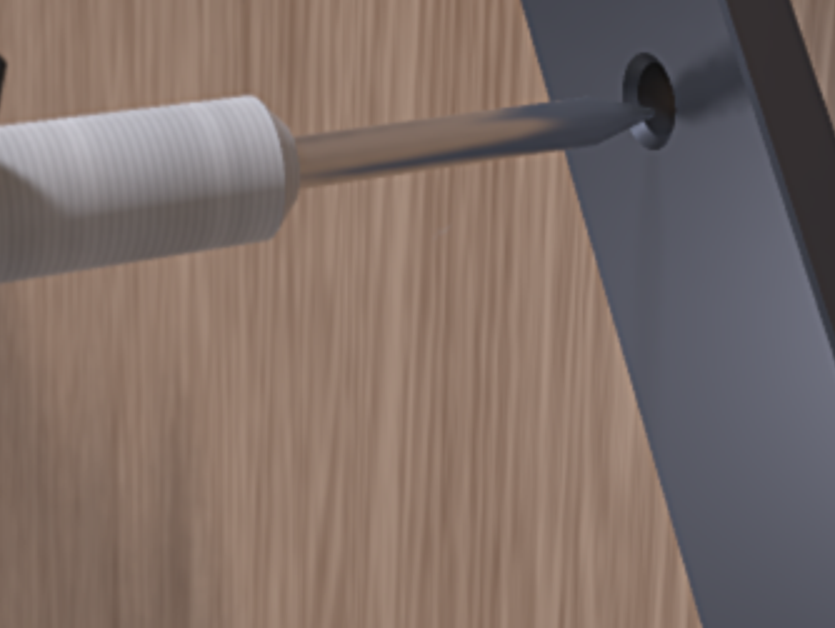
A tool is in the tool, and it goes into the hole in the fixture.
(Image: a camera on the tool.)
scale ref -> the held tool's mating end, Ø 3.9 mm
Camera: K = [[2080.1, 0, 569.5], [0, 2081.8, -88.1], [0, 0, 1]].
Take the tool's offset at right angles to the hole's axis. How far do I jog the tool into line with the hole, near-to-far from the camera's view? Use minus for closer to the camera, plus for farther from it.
+0.7 mm
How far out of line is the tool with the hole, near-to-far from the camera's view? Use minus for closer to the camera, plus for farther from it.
-0.7 mm
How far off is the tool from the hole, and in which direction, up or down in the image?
0.9 mm down
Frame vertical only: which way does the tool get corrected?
Toward the top
